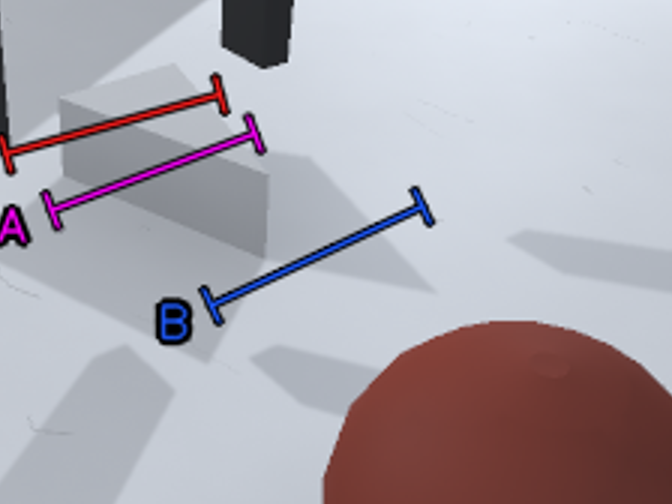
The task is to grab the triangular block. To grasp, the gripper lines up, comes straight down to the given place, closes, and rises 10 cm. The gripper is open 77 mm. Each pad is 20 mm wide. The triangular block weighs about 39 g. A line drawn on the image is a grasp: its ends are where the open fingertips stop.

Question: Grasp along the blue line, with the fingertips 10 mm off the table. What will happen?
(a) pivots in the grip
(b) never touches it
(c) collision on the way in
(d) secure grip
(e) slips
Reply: b
